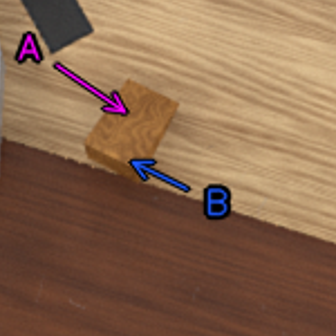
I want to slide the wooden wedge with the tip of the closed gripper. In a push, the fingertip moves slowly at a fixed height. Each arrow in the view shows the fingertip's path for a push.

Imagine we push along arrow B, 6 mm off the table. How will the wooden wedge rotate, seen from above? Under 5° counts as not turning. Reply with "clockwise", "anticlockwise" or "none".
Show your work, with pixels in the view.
The push goes from (187, 189) to (133, 162).
In the view, it goes mostly left.
The center of mass is at (127, 136).
The push's line passes below the center of mass.
Pushing left, below the center of mass, turns it clockwise.
Answer: clockwise
